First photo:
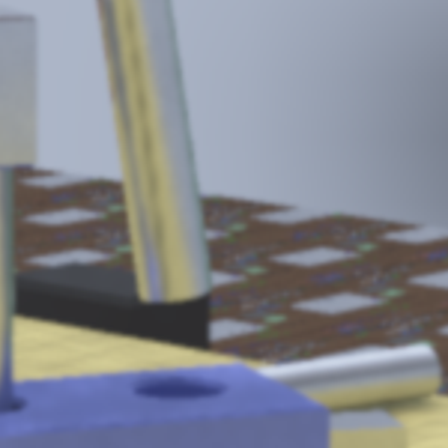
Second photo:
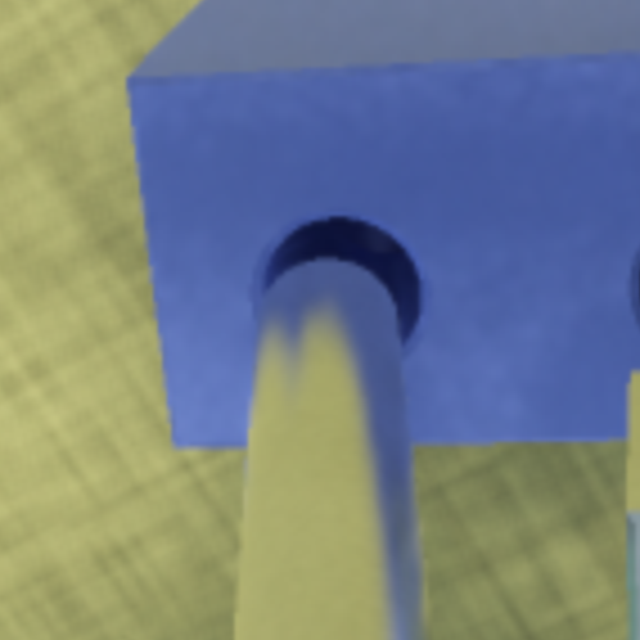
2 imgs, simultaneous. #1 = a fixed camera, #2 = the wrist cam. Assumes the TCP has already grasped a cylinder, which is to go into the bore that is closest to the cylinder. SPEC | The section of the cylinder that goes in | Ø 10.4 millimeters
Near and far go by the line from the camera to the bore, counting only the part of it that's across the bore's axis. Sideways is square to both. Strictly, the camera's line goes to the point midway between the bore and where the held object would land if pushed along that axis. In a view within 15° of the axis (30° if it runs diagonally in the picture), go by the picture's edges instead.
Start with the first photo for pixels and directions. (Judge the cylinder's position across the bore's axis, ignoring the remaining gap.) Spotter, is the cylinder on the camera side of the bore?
Yes
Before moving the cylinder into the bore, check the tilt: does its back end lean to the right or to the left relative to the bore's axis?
left
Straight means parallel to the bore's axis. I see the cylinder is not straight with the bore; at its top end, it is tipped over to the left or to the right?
It is tipped to the left.
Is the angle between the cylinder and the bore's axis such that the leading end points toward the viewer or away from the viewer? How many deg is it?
away, 3.0 degrees
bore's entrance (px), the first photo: (177, 387)
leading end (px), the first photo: (176, 291)
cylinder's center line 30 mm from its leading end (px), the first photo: (146, 86)
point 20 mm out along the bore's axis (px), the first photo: (177, 249)
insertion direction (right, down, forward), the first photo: [0.00, 0.99, 0.10]
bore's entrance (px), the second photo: (340, 298)
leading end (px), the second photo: (327, 327)
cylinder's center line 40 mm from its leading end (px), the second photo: (332, 575)
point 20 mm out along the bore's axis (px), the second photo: (302, 392)
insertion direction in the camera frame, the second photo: [0.14, -0.45, 0.88]
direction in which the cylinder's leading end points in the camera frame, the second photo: [-0.01, -0.44, 0.90]
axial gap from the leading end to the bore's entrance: 14.6 mm
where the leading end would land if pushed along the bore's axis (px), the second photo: (353, 263)
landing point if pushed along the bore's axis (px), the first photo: (176, 392)
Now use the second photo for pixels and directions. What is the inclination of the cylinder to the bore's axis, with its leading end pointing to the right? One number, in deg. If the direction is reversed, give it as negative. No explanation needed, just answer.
-7.9
